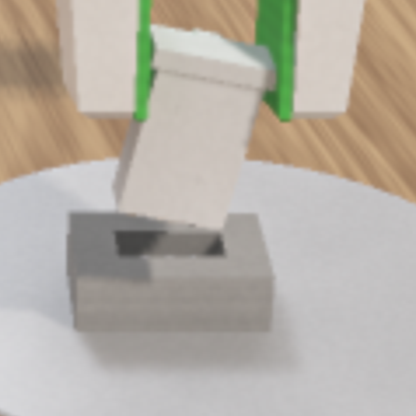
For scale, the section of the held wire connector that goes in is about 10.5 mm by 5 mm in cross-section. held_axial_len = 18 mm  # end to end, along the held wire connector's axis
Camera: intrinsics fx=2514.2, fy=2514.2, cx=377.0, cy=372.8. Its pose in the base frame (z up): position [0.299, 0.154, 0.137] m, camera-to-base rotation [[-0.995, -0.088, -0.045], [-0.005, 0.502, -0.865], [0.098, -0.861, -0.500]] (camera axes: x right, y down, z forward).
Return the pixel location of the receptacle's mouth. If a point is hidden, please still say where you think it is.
[170, 244]
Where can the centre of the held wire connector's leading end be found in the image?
[166, 210]
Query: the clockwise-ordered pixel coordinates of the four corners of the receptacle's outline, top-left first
[113, 231], [220, 232], [227, 257], [118, 256]
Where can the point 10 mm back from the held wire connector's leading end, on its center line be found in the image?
[192, 119]
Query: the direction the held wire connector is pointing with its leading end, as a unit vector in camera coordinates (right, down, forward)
[-0.29, 0.84, 0.46]
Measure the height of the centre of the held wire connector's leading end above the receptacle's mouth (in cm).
0.97
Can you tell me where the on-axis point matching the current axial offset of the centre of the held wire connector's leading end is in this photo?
[175, 159]
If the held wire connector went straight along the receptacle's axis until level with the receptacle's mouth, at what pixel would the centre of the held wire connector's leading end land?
[160, 297]
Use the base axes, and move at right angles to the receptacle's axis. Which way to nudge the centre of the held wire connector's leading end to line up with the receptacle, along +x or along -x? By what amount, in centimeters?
0.00 cm
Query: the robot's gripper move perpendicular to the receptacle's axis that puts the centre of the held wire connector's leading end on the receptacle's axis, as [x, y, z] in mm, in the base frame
[0.0, -11.6, 0.0]
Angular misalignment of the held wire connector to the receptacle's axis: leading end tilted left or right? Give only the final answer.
Left
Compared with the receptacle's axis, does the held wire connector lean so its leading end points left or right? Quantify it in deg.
11 degrees left
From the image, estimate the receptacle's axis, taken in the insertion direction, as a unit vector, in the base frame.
[0.00, 0.00, -1.00]
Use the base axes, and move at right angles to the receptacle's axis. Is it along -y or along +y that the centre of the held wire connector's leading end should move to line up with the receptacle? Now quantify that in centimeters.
1.16 cm -y
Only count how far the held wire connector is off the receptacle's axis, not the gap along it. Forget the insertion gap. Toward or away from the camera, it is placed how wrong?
Too much toward the camera
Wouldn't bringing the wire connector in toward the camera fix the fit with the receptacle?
No
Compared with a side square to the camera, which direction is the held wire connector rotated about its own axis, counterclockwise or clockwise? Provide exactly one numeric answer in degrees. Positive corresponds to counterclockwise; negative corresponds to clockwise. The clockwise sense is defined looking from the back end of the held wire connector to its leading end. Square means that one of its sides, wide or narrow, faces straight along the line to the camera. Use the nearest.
15
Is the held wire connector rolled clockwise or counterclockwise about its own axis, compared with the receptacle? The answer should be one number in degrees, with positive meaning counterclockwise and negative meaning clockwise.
2
